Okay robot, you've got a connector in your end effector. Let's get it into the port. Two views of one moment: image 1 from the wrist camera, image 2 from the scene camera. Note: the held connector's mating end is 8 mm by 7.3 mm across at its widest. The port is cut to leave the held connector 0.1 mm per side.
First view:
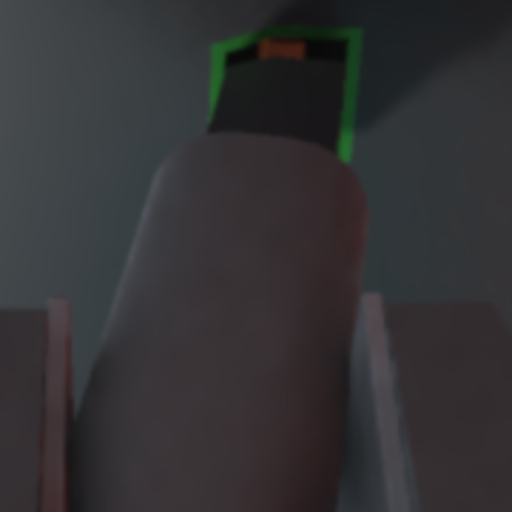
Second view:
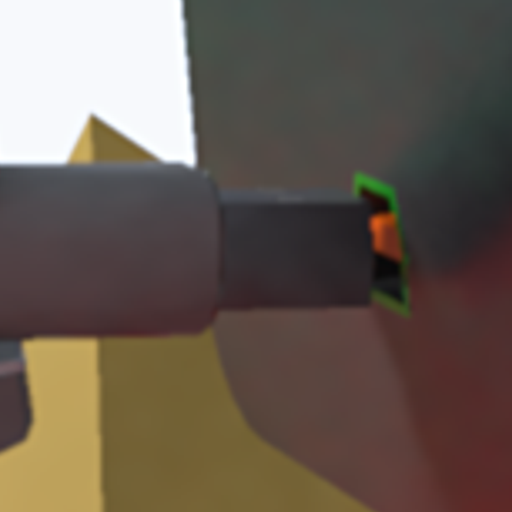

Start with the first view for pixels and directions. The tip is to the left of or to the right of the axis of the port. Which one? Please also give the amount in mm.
0 mm

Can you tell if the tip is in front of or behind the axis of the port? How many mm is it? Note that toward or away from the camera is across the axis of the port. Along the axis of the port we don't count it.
0 mm

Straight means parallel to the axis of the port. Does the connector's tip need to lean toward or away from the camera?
It needs to lean toward the camera.

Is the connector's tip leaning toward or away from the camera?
It's leaning away from the camera.
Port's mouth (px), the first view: [283, 94]
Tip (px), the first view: [283, 111]
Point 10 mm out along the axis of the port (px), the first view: [290, 186]
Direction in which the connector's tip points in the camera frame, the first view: [0.08, -0.53, 0.85]
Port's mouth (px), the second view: [379, 242]
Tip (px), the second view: [354, 245]
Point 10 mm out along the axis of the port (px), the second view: [247, 265]
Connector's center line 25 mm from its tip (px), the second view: [19, 251]
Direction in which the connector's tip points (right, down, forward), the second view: [0.94, -0.06, 0.34]
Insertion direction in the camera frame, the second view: [0.94, -0.19, 0.28]
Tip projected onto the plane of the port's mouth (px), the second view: [378, 241]
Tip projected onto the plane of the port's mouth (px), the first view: [282, 95]
